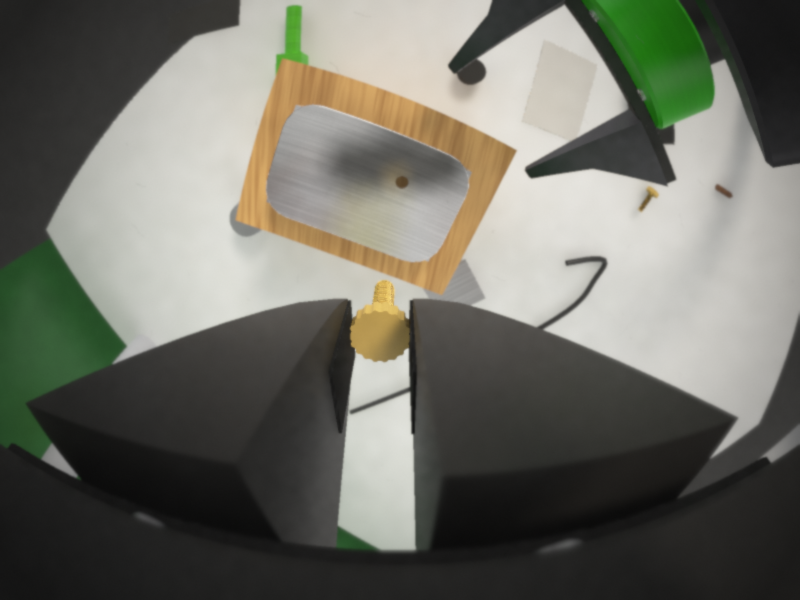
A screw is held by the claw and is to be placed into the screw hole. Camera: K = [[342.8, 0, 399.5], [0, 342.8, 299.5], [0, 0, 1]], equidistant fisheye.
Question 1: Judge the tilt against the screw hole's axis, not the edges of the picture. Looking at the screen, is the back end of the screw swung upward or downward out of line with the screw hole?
upward

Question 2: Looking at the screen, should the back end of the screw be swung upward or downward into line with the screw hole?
downward

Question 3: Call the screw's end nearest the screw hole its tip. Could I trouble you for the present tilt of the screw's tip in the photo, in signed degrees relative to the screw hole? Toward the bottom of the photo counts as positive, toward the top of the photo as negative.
+3.0°

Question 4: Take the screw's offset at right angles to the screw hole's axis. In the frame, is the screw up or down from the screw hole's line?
It's down from the line in the frame.

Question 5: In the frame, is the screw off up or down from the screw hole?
down

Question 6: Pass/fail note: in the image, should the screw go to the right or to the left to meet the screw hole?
To the right
